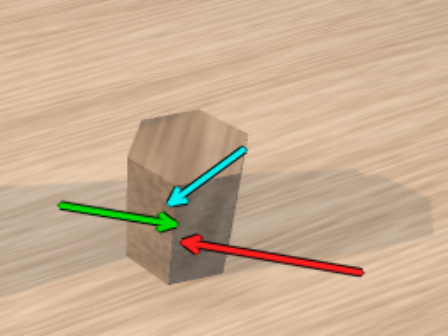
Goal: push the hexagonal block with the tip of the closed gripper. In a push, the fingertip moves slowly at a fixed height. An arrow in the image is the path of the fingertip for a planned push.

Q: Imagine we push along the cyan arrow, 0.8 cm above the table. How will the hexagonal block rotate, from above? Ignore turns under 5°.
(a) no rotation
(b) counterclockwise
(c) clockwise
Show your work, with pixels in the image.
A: The push goes from (243, 149) to (170, 203).
In the image, it goes mostly left.
The center of mass is at (183, 198). Projected to the push's height, it's at (180, 228).
The push's line passes above the center of mass.
Pushing left, above the center of mass, turns it counterclockwise.
Answer: b
